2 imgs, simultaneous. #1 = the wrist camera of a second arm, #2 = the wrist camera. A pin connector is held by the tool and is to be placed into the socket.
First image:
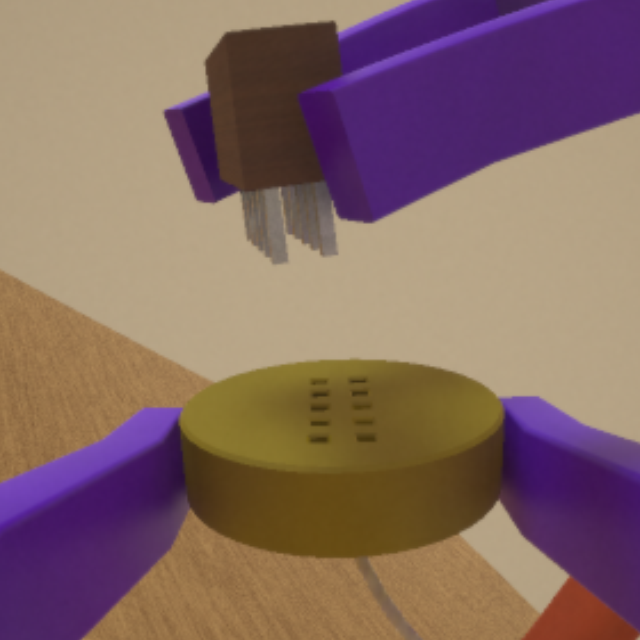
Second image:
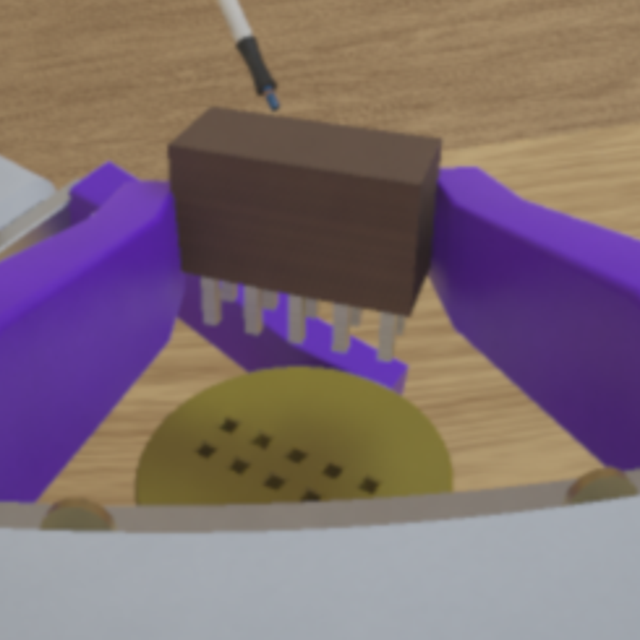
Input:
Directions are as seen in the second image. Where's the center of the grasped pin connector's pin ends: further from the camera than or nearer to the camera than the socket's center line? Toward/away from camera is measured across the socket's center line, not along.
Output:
further

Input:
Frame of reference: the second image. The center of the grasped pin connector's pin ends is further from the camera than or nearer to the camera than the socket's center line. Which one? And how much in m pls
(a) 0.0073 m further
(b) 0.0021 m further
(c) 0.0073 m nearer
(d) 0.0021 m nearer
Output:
a

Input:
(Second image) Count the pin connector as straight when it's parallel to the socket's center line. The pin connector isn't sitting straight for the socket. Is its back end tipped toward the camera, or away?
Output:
Away

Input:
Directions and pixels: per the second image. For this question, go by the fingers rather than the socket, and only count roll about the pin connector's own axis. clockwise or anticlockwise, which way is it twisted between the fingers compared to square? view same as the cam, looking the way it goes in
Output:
clockwise

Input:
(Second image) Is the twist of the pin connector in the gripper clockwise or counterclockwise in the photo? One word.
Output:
clockwise

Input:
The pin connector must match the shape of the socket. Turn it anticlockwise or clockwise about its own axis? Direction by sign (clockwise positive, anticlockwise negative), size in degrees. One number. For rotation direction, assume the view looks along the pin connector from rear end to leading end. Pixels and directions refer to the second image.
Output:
12

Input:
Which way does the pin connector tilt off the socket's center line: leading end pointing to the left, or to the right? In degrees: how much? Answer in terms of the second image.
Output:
left, 2°

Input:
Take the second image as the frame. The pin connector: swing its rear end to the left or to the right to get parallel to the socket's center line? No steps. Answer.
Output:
left

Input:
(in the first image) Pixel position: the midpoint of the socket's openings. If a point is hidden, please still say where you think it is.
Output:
[340, 406]

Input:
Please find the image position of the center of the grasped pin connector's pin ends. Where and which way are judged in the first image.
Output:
[287, 246]

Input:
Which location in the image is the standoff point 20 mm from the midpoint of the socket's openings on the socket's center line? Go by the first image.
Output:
[337, 301]

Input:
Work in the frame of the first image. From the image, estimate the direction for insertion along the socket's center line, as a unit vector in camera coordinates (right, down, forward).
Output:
[0.02, 0.97, 0.25]

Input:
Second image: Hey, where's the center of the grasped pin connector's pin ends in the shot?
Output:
[304, 326]

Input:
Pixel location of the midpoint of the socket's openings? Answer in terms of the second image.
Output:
[285, 467]

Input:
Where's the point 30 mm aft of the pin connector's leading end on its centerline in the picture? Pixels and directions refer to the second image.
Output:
[305, 177]

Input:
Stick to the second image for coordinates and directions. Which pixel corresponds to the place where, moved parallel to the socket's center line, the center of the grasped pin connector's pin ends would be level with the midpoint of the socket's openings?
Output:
[308, 439]

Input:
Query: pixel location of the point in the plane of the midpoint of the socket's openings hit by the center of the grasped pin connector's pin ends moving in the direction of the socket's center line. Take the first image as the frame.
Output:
[294, 407]
